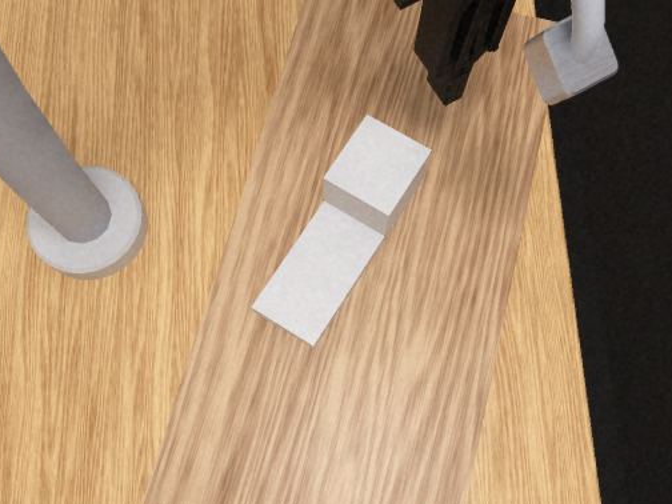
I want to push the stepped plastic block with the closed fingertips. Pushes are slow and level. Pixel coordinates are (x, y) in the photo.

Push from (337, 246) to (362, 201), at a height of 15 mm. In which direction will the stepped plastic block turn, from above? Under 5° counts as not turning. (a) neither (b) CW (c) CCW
a
